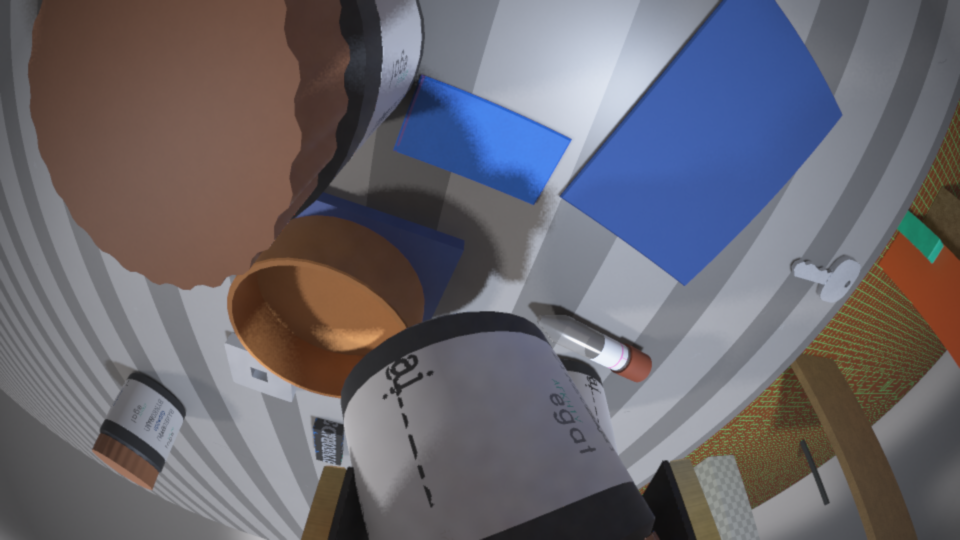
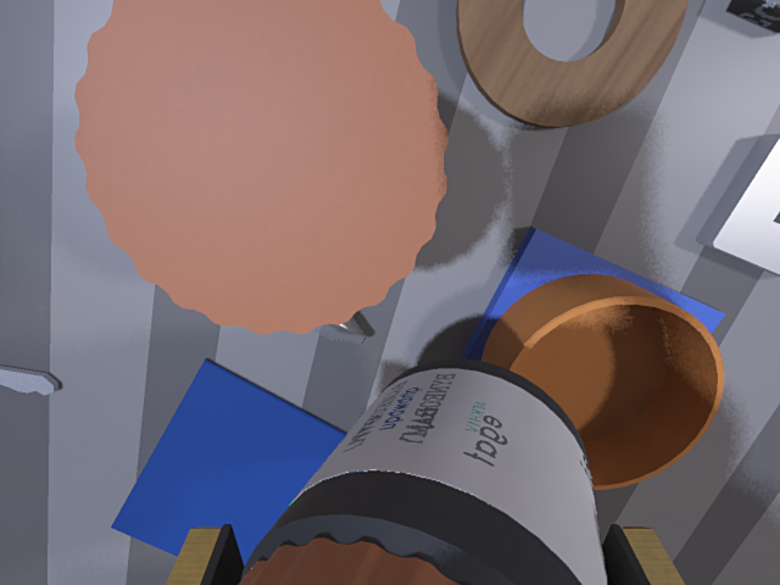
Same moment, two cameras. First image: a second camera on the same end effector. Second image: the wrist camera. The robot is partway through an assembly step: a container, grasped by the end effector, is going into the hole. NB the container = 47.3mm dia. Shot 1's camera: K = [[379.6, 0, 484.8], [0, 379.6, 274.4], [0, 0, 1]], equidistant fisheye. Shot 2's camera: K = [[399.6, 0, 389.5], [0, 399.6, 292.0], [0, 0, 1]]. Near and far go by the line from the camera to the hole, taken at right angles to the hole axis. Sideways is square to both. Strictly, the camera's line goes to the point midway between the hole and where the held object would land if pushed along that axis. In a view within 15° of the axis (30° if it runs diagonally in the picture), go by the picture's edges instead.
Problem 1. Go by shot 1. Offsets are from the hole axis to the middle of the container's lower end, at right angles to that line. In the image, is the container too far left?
No
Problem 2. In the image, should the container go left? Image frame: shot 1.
Yes
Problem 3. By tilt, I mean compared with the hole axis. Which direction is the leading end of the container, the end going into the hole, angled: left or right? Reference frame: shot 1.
left
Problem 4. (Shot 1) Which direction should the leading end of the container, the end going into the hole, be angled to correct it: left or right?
right
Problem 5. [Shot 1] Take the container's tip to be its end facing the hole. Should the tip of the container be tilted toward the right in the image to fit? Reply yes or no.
yes
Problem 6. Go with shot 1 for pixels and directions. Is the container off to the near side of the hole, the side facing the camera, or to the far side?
near
